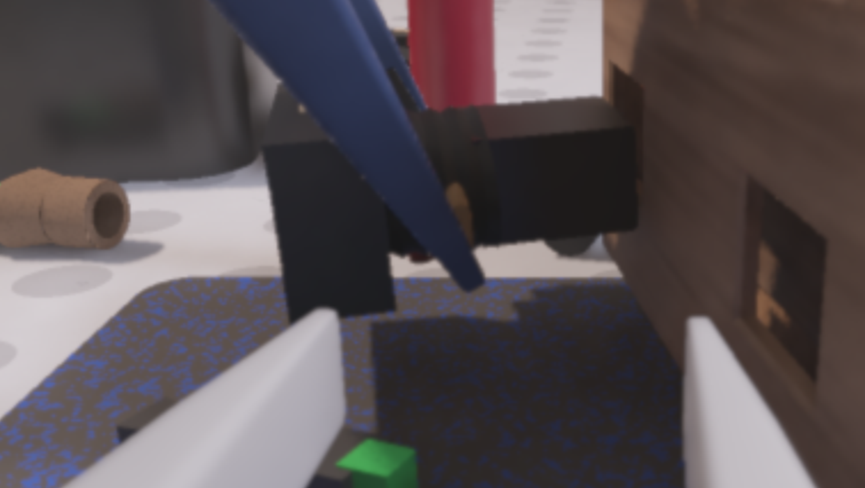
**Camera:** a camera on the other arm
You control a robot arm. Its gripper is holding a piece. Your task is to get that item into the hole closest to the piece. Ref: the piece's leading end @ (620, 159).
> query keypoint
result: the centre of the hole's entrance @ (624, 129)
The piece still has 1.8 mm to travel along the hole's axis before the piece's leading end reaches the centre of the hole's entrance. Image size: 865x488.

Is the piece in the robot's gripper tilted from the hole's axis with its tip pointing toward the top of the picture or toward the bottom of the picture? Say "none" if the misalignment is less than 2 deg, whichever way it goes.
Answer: Up
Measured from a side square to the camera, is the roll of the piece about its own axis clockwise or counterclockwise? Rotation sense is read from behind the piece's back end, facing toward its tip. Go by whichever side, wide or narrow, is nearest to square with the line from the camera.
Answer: Clockwise
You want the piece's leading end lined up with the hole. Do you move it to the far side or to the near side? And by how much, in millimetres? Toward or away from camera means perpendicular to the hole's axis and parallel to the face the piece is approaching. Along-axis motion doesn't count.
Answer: Hard to tell from this view: probably between 6.0 mm to the near side and 4.0 mm to the far side. I'd look again from closer, or from another side.
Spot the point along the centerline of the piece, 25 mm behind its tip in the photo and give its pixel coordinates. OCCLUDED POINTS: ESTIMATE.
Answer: (506, 170)
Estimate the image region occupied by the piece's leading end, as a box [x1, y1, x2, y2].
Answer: [603, 97, 639, 226]
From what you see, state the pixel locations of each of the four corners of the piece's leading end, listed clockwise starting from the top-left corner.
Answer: (603, 97), (635, 127), (639, 226), (607, 187)
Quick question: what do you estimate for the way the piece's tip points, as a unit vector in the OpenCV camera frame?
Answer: [0.97, -0.12, 0.23]
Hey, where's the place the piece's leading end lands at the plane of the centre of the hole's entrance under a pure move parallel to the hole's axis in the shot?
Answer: (628, 159)
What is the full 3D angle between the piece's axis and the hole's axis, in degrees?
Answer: 3 deg
